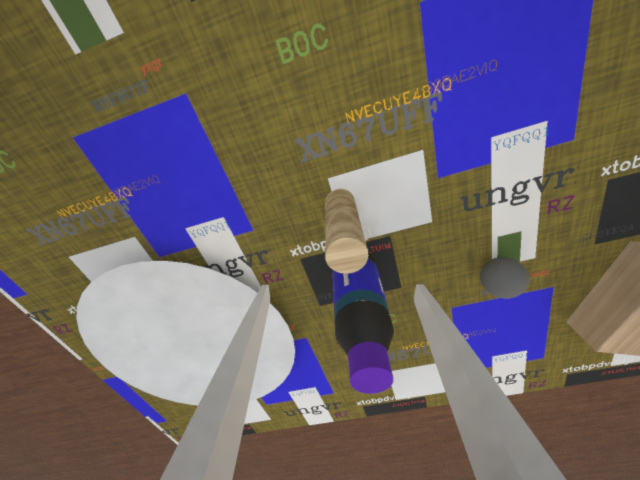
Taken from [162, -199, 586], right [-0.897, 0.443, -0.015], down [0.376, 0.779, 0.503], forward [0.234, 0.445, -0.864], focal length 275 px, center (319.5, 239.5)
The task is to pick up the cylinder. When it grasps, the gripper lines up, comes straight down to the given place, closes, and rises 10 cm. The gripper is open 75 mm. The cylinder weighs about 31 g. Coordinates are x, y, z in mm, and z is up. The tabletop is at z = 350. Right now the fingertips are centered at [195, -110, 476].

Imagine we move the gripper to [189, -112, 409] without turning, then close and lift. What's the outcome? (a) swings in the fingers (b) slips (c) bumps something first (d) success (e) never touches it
d
